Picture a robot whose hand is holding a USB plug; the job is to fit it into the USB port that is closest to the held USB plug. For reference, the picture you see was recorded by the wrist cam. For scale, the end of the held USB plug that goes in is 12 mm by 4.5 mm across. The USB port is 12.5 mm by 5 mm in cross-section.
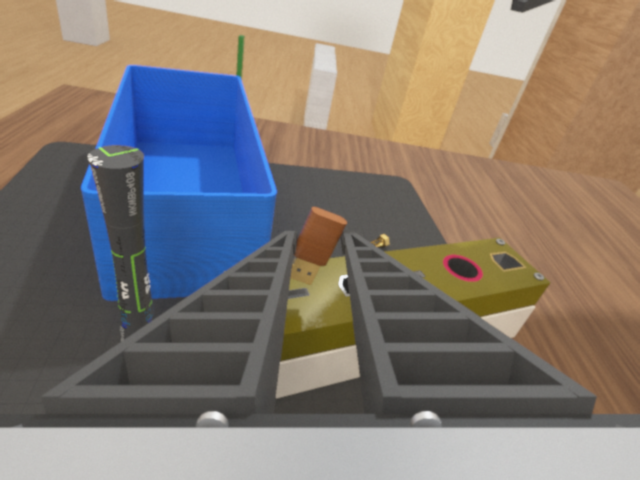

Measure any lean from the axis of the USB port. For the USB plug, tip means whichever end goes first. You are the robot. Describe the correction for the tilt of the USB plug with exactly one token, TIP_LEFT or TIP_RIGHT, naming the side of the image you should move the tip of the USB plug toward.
TIP_RIGHT
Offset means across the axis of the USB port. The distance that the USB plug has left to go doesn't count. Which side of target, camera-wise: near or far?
Near.
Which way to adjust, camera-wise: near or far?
Far.
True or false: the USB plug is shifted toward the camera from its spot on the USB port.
True
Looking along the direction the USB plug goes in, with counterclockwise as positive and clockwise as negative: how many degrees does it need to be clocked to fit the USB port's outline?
21°
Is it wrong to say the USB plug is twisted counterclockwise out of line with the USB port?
Yes
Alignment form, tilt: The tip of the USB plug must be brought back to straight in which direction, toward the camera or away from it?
The tip must be brought back 14° away from the camera.
